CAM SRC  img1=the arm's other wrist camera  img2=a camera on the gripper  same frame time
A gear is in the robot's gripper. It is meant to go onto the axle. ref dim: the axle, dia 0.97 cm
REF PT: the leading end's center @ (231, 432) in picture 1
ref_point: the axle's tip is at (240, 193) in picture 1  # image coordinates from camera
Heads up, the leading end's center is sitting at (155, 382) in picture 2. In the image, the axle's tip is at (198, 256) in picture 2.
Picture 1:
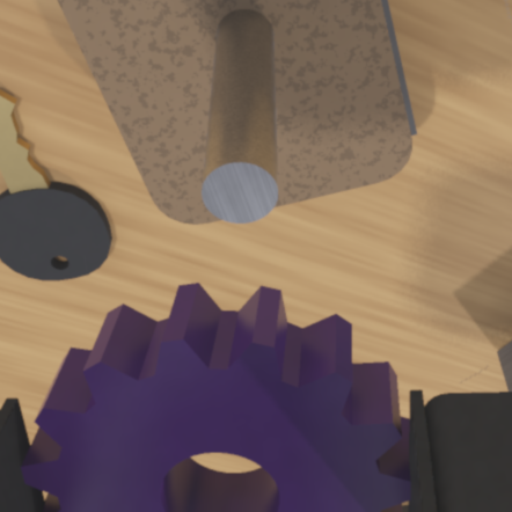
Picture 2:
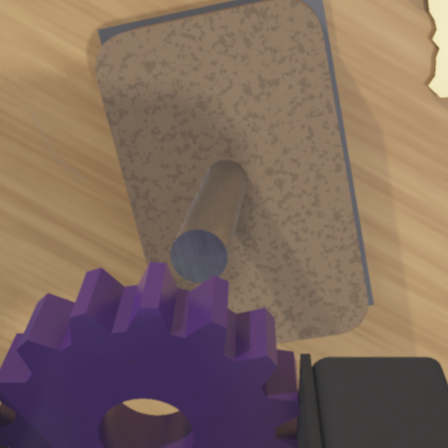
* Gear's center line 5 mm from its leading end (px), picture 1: (224, 472)
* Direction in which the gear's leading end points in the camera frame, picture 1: [0.00, -0.46, 0.89]
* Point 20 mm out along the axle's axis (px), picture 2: (178, 312)
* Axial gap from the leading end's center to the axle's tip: 37 mm
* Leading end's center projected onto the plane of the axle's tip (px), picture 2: (199, 256)
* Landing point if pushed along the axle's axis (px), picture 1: (239, 193)
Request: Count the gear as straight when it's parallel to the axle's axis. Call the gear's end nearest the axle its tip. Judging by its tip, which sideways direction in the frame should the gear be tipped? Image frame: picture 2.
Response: Right
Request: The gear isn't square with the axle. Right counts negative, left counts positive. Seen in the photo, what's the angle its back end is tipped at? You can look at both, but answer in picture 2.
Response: -7°
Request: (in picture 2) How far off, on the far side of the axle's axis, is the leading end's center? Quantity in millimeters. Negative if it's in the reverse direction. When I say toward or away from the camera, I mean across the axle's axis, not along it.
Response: 0
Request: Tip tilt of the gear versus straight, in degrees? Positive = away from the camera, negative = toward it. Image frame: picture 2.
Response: -8°
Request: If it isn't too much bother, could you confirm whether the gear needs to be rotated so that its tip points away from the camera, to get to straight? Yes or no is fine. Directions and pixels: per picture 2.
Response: Yes
